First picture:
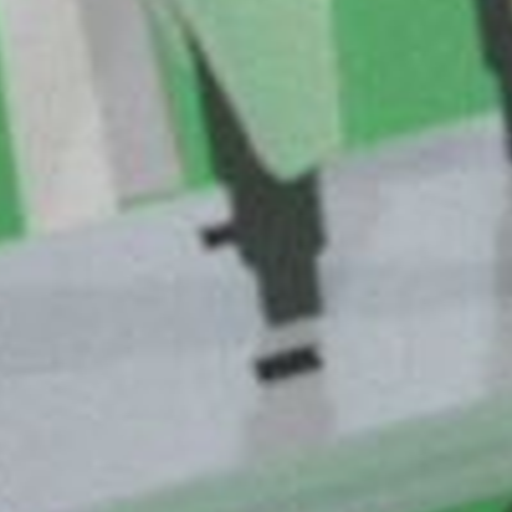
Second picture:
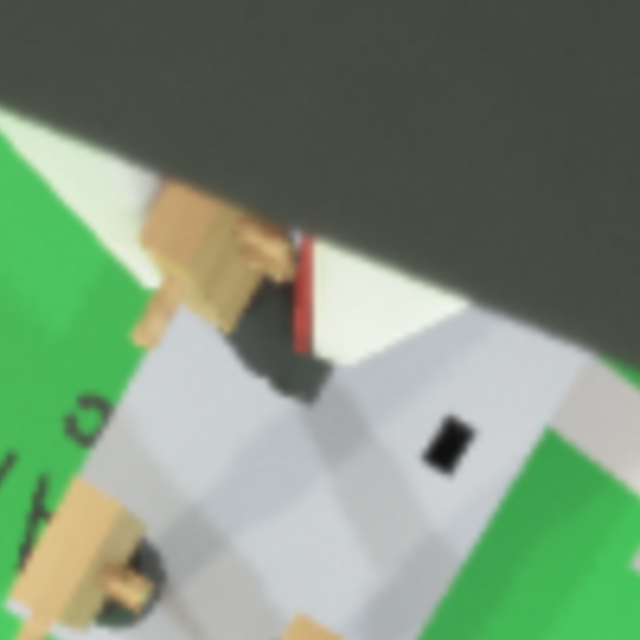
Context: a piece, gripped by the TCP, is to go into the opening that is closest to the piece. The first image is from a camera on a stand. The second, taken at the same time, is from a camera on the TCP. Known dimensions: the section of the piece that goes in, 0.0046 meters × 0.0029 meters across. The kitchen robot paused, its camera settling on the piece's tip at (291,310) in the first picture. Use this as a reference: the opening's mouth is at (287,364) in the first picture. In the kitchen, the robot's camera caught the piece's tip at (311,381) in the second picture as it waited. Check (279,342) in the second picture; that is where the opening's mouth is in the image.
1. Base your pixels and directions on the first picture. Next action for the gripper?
Tilt the piece's tail end 9° away from the viewer, pivoting on its lower end. Move the piece 1.1 mm to the left and 4.9 mm toward the viewer. Then guide it straight in.
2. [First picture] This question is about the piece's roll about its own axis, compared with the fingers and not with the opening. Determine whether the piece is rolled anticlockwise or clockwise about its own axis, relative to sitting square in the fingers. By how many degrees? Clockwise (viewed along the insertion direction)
Can't tell exactly from this view: somewhere between 19° clockwise and 12° anticlockwise. I'd look again from closer, or from another side.
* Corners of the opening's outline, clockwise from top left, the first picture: (249,360), (314,342), (325,368), (260,385)
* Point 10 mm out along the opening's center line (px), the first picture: (268,261)
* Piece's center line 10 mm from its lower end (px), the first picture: (278,220)
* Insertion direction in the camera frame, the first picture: [0.12, 0.82, 0.56]
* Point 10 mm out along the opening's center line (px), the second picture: (274,317)
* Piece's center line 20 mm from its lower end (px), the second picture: (271,313)
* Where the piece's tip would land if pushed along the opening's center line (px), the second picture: (311,384)
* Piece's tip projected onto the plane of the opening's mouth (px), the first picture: (294,324)
